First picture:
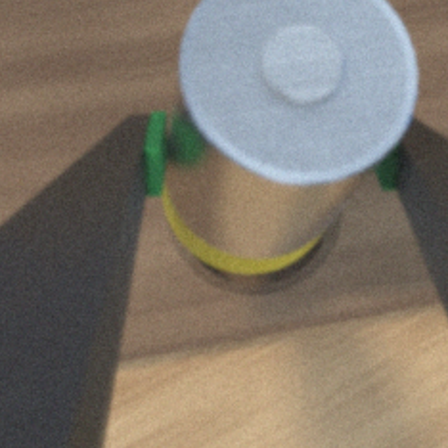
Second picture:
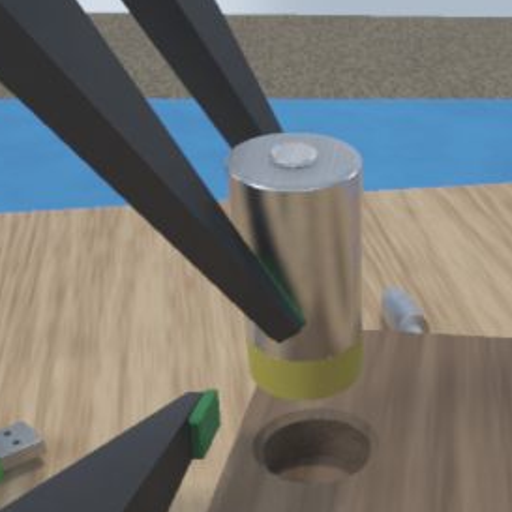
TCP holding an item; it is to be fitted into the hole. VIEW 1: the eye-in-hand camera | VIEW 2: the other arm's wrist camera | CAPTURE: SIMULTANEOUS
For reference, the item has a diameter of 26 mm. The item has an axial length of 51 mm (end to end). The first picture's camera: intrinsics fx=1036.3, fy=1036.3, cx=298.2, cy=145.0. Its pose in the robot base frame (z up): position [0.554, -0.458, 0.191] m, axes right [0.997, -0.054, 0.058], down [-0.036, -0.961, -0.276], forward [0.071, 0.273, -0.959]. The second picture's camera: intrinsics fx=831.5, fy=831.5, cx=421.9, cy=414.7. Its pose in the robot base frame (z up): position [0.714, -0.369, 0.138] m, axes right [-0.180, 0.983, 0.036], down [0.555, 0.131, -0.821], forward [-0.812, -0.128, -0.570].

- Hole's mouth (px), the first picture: (254,206)
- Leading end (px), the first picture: (247,189)
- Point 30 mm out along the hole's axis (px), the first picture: (258,161)
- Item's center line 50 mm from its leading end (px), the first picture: (301,66)
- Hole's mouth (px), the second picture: (316,443)
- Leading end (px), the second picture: (306,365)
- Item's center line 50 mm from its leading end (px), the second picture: (293,158)
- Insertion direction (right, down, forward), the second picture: [-0.04, 0.82, 0.57]
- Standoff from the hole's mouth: 21.0 mm
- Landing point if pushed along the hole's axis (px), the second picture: (310,438)
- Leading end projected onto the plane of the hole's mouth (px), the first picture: (246,218)
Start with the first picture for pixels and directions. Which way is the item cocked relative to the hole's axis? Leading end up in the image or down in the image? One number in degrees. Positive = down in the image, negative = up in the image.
2
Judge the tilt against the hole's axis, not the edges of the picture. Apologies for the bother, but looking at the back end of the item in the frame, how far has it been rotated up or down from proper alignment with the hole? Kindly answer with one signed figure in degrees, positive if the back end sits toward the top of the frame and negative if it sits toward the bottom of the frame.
+2°
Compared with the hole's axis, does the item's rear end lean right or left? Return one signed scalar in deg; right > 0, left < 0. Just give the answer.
6
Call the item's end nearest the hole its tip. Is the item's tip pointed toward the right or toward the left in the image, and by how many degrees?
Toward the left, 6°
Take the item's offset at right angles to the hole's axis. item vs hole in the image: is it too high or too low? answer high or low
low
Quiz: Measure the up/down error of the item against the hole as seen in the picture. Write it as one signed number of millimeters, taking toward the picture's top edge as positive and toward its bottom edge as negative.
-2.1 mm
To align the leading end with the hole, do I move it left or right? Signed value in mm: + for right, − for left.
1.5
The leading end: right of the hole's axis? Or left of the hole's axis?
Left
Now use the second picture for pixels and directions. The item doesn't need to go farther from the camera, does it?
No, it doesn't.
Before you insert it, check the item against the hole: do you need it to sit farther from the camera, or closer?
Closer
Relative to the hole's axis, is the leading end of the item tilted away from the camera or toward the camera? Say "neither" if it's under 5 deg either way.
Away
